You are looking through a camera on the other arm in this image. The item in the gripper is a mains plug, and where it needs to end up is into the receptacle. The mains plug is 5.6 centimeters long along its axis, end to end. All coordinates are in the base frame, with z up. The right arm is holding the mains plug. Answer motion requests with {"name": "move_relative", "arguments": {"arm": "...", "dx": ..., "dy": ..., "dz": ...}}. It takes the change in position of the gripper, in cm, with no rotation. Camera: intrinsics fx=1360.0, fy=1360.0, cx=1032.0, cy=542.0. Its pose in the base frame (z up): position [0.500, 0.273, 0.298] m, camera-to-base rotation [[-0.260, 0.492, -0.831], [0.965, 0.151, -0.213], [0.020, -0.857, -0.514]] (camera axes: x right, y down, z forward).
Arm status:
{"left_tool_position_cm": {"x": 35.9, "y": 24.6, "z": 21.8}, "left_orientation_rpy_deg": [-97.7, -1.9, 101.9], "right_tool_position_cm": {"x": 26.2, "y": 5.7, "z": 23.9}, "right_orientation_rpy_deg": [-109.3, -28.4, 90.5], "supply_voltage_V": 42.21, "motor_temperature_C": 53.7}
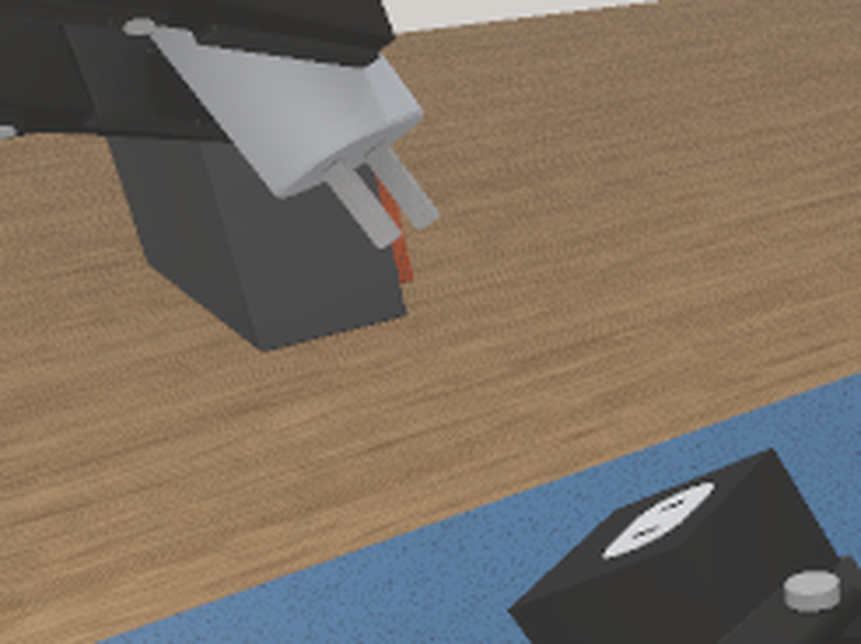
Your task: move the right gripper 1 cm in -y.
{"name": "move_relative", "arguments": {"arm": "right", "dx": 0.0, "dy": -1.0, "dz": 0.0}}
